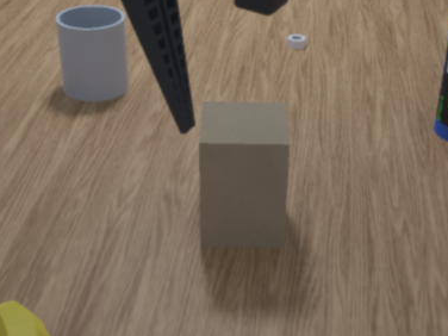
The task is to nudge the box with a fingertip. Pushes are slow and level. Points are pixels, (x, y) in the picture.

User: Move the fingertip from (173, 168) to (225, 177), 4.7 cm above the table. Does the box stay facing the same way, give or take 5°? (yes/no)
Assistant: no
